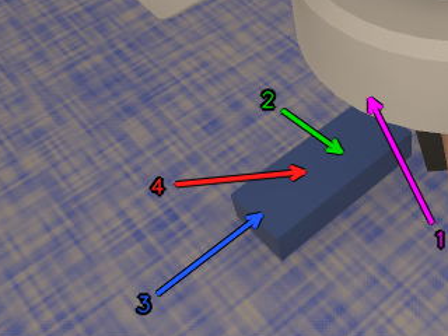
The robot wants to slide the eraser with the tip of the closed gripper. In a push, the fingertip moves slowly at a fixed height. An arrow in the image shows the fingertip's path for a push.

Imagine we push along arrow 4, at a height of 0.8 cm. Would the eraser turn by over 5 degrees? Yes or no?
Yes
